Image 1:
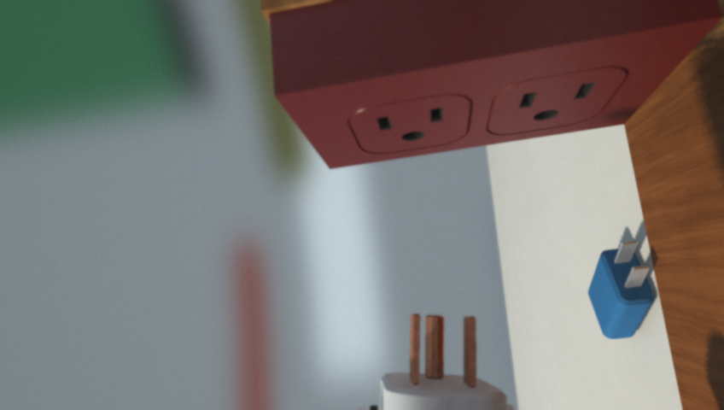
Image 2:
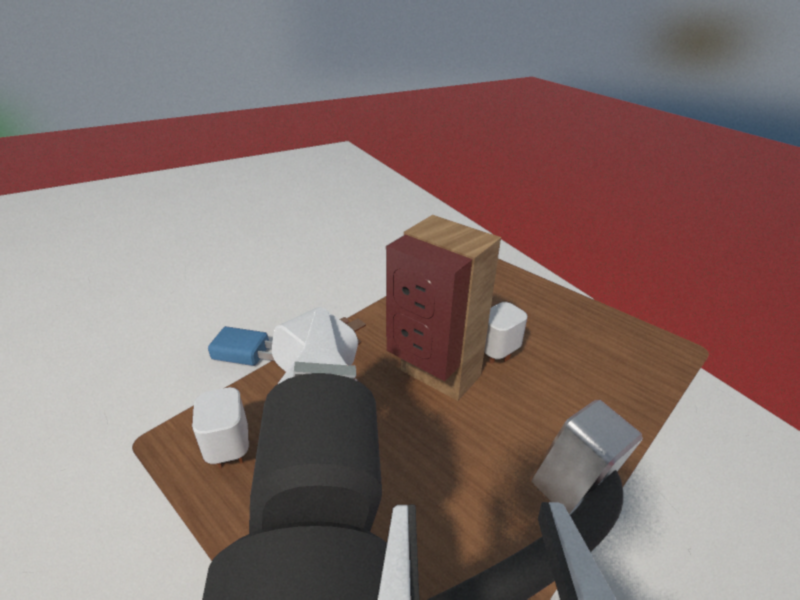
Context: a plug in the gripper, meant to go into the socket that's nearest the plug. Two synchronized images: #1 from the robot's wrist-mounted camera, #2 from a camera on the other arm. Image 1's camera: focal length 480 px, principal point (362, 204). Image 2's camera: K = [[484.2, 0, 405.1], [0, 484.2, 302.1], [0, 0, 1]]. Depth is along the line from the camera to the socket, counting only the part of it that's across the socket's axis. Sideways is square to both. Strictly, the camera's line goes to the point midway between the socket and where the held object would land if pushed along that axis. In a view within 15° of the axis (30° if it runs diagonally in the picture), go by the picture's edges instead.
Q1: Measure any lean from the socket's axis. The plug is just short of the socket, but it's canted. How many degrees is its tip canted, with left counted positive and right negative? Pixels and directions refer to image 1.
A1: -8°
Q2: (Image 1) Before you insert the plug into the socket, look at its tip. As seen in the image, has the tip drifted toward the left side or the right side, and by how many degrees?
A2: The right side, 8 degrees
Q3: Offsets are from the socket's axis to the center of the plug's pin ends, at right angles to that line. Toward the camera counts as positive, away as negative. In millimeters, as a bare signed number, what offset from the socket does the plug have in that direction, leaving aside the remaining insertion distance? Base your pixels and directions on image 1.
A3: -8.0
